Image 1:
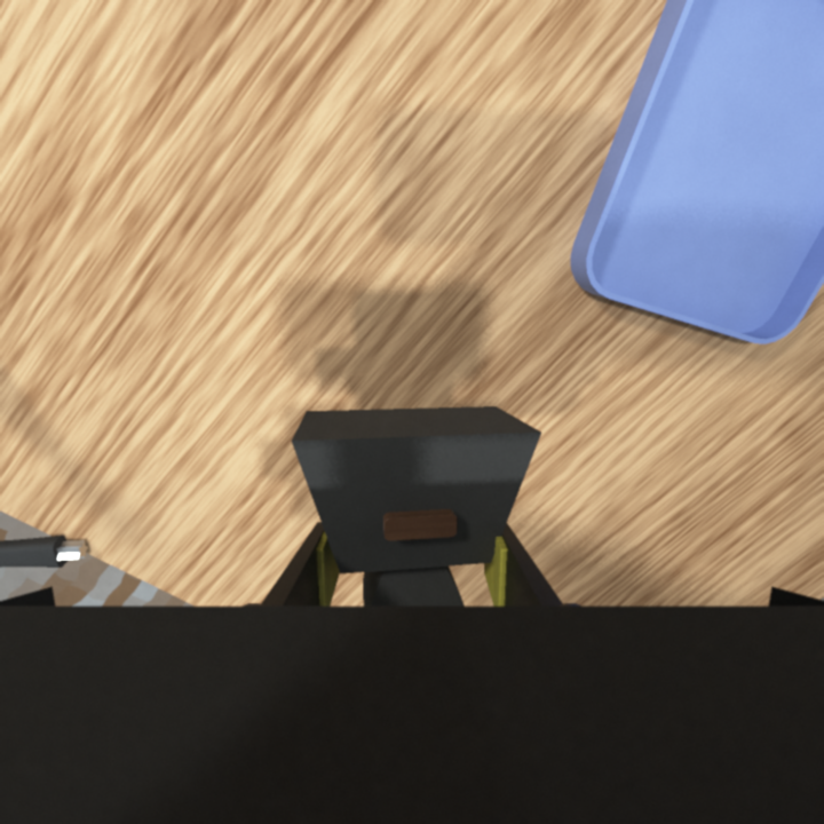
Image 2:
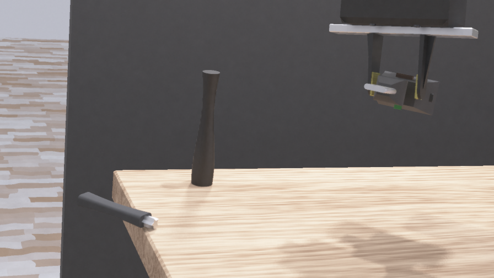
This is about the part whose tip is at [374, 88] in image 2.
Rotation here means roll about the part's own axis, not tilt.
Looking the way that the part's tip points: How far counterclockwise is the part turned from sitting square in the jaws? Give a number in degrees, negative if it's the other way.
+8
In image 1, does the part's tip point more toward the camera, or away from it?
away
